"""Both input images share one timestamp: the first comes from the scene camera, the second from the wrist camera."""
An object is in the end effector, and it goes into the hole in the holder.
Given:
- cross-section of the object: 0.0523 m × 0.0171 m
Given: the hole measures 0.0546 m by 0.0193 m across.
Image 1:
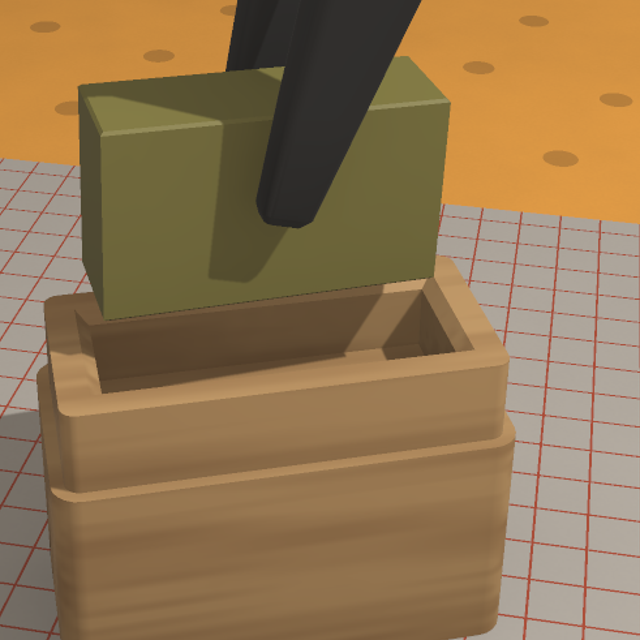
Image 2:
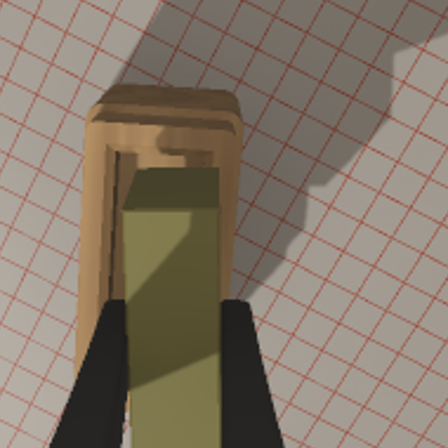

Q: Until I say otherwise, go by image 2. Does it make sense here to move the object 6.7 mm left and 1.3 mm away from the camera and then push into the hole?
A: No. Turn the object 5 degrees clockwise, as seen from its back end. Then make that move, and guide it straight in.
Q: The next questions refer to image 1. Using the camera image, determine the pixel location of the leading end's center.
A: [258, 272]
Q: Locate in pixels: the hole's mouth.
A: [271, 329]
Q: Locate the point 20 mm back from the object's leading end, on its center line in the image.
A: [262, 158]
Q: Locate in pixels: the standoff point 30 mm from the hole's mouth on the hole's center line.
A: [272, 157]
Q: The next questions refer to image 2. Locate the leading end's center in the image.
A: [180, 284]
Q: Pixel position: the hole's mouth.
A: [151, 275]
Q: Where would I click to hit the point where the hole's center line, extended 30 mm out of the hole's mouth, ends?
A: [140, 327]
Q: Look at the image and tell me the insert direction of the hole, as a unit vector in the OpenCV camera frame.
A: [0.11, -0.24, 0.96]
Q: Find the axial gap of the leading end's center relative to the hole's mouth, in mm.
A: 6.4
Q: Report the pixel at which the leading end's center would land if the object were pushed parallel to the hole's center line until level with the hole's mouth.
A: [181, 274]
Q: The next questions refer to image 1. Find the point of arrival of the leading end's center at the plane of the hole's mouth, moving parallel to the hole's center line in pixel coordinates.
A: [258, 306]
